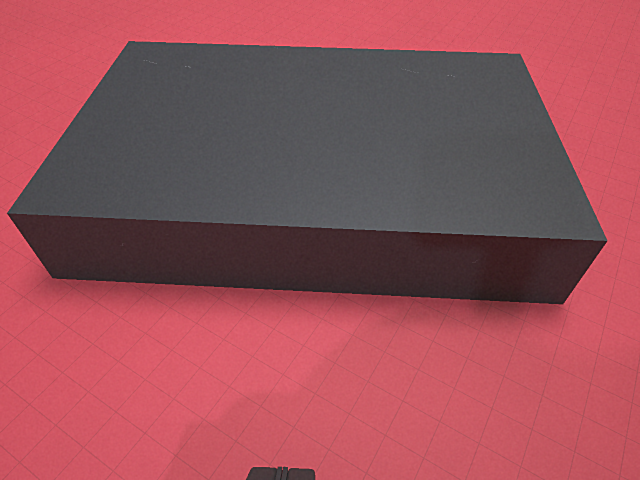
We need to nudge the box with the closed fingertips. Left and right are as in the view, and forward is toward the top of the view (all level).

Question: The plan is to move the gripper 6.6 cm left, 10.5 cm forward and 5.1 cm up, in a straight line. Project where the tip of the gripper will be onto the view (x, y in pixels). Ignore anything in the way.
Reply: (87, 76)

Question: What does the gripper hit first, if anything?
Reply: Nothing

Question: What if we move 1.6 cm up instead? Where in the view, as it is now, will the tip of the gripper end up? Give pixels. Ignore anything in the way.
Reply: (279, 454)
